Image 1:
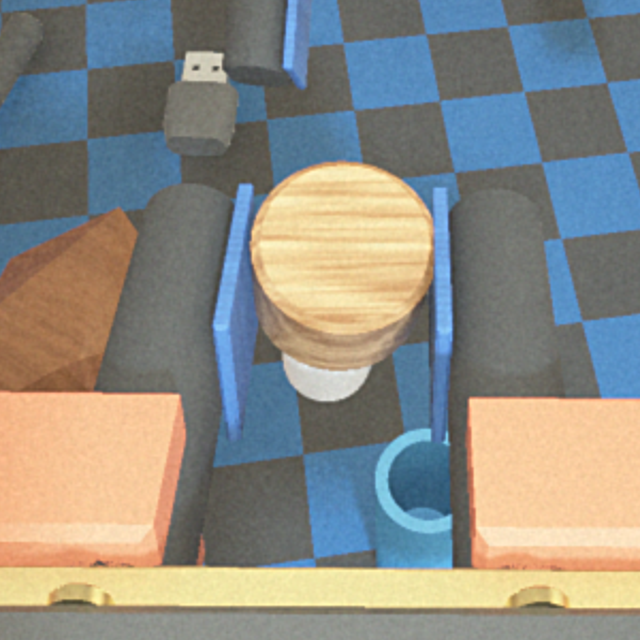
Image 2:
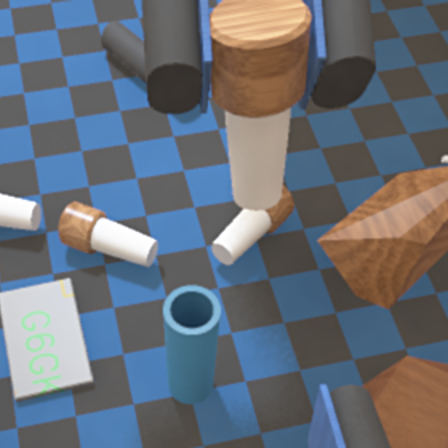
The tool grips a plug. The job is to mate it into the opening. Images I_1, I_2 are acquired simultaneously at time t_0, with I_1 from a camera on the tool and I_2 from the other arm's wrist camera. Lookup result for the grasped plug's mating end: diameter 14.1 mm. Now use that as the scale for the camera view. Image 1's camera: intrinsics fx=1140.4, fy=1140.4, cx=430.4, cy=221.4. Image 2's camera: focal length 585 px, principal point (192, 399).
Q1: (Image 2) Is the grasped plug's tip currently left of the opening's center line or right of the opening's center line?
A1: Right
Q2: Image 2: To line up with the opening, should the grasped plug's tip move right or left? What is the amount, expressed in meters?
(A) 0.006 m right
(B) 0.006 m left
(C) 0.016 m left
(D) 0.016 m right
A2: C
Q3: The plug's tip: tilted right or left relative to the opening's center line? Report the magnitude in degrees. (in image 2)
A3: Right, 6 degrees
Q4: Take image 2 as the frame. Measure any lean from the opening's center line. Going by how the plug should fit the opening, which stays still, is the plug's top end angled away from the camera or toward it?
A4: The top end is angled 6 degrees away from the camera.
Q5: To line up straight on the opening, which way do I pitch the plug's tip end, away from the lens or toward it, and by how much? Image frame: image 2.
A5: Away from the lens, 6°
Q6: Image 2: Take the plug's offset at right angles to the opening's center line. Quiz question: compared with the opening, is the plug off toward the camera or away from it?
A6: Away from it
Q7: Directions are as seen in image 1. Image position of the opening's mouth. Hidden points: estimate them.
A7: (428, 479)
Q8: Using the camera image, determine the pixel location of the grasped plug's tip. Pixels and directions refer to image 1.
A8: (327, 358)
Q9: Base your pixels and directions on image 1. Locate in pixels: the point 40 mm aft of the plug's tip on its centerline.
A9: (344, 249)
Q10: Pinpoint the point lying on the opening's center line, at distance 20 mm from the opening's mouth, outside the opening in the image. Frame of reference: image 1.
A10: (432, 440)
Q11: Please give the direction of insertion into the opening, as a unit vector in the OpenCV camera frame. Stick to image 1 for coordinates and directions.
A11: [-0.04, 0.51, 0.86]
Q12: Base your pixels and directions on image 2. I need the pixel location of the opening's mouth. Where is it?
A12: (191, 309)
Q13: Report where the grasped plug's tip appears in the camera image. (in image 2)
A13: (257, 193)
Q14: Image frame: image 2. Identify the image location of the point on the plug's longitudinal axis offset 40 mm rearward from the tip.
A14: (258, 26)
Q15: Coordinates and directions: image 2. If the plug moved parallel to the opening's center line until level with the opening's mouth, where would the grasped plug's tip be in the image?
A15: (239, 307)
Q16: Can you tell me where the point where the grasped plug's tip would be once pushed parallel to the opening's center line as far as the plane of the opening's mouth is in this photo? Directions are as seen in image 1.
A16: (339, 478)
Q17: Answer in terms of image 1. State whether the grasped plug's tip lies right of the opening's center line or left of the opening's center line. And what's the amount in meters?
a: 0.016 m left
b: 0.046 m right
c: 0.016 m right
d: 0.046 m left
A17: a
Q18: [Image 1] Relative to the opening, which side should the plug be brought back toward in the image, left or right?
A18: Right
